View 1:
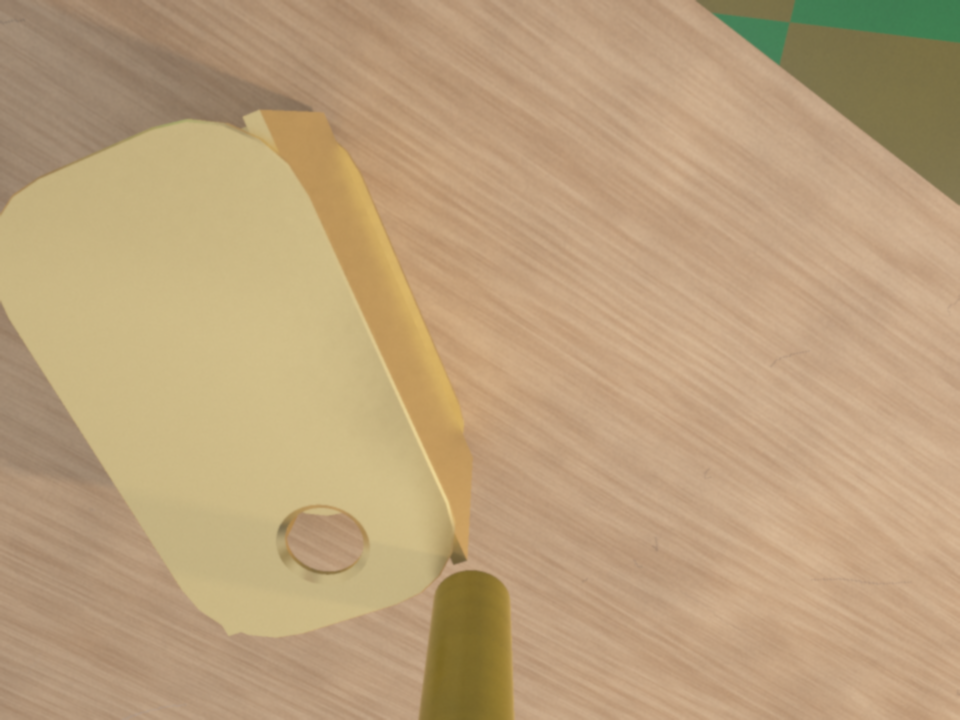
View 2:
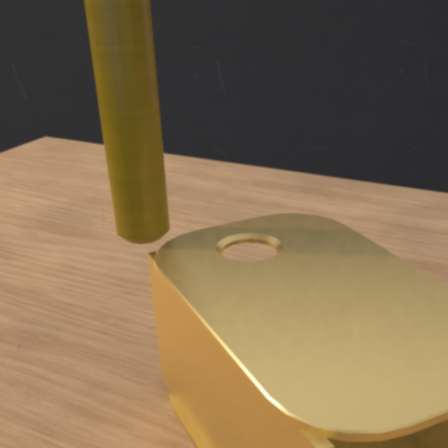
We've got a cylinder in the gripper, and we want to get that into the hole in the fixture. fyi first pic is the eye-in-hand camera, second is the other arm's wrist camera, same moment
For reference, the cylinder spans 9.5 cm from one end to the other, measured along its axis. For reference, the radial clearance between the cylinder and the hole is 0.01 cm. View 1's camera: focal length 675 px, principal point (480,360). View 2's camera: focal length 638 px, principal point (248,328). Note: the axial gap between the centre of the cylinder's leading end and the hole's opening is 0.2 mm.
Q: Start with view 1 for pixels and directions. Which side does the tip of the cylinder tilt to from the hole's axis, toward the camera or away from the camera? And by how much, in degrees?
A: 0°

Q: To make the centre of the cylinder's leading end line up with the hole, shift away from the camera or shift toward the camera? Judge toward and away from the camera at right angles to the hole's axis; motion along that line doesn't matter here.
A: Toward

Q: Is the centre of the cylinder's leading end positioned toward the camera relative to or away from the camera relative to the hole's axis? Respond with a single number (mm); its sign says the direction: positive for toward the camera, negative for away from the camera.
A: -5.0
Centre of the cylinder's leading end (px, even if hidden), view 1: (472,595)
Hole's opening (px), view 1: (323,545)
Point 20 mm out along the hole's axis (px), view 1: (294,617)
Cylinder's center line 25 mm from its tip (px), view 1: (467,696)
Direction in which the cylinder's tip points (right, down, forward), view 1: [0.02, -0.34, 0.94]
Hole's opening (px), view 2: (249,246)
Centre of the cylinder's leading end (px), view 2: (143,235)
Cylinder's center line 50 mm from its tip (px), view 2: (122,44)
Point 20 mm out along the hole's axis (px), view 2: (247,174)
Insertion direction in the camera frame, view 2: [0.02, 0.85, 0.53]
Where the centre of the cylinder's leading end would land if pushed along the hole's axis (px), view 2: (144,236)
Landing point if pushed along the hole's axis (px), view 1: (472,594)
